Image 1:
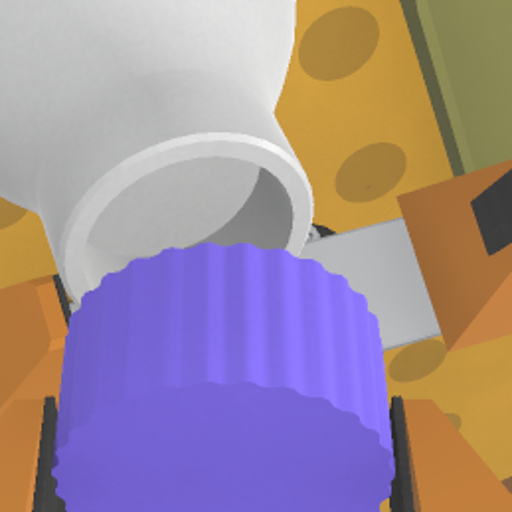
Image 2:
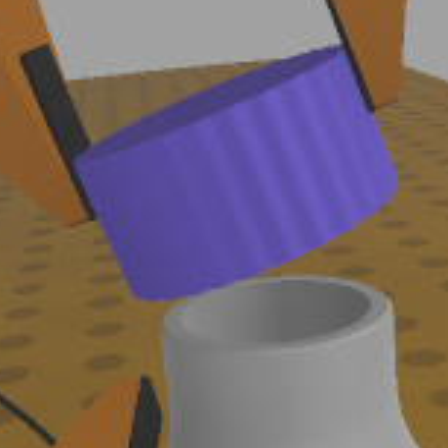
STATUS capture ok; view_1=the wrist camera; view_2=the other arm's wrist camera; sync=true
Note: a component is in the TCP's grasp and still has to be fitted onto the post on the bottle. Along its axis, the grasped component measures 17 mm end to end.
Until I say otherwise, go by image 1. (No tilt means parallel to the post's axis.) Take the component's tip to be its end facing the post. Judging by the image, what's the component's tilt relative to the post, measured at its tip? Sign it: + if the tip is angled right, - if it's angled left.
18°
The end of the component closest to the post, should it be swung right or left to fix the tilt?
It should be swung left.
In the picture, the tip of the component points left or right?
right
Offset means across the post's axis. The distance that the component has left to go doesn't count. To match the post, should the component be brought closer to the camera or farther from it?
Closer
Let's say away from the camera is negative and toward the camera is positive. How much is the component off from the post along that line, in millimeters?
-5.7 mm
